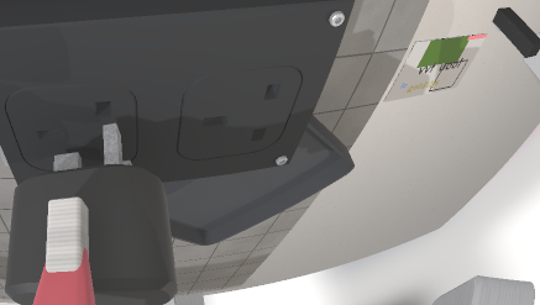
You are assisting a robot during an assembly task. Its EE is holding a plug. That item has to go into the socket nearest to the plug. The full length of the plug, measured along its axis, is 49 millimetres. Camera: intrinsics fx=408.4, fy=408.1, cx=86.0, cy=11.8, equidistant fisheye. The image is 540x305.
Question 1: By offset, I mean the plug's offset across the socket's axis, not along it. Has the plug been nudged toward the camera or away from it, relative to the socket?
Away from it
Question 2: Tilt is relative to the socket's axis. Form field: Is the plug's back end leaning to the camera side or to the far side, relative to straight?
The back end leans 2° to the far side.
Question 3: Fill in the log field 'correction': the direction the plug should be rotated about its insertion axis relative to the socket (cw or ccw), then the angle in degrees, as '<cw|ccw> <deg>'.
cw 10
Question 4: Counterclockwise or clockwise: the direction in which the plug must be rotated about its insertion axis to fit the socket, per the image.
clockwise
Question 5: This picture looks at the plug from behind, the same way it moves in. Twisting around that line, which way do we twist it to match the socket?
Clockwise.
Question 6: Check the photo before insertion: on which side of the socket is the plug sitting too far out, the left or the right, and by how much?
The right, 4.9 mm
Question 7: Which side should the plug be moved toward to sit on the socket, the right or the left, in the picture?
left
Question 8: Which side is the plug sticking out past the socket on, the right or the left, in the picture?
right
